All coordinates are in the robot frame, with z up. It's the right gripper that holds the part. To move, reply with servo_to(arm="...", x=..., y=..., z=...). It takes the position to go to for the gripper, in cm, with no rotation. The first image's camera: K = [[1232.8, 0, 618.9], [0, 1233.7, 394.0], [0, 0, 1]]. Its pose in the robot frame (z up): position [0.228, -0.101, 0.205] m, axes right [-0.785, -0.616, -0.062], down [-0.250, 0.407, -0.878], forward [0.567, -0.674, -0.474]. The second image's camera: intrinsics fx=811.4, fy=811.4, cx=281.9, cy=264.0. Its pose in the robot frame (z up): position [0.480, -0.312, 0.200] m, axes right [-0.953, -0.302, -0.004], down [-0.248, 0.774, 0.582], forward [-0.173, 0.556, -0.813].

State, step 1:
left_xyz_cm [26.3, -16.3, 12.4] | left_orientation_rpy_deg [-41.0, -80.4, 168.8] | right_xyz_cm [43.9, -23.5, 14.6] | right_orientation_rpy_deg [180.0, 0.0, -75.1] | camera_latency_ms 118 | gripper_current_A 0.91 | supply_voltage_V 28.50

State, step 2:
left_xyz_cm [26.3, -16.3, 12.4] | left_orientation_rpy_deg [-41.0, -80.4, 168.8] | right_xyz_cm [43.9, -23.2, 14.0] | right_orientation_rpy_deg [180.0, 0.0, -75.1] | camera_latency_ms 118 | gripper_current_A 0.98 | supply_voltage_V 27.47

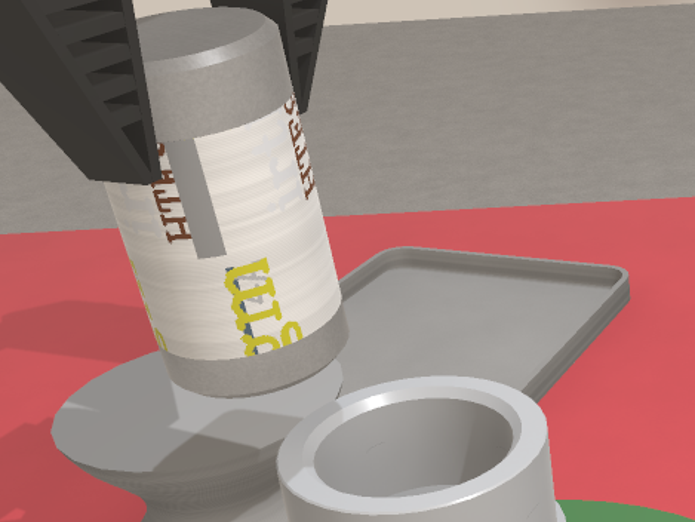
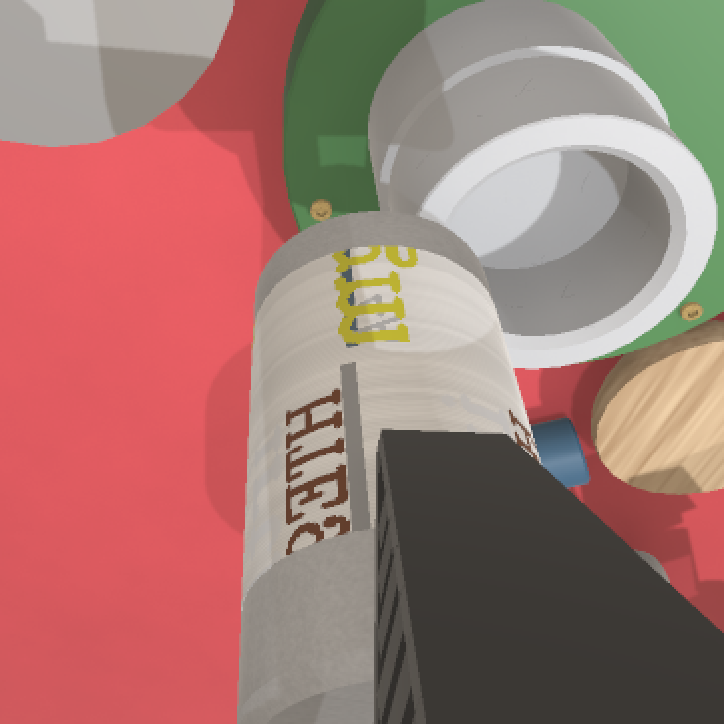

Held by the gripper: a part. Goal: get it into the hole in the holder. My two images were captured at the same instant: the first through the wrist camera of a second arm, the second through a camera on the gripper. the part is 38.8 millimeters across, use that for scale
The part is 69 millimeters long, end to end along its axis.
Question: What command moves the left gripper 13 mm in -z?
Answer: servo_to(arm="left", x=26.3, y=-16.3, z=11.1)

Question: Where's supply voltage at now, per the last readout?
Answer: 27.47 V

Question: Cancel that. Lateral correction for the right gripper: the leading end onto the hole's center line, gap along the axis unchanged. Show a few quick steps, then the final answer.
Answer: Now at [43.9, -23.2, 14.0]
Move by [-3.5, -0.9, 0.0]
x: 43.9 - 3.5 = 40.4
y: -23.2 - 0.9 = -24.1
z: 14.0 + 0.0 = 14.0
Answer: servo_to(arm="right", x=40.4, y=-24.1, z=14.0)

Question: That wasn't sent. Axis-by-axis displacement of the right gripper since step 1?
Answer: [0.0, 0.3, -0.6]
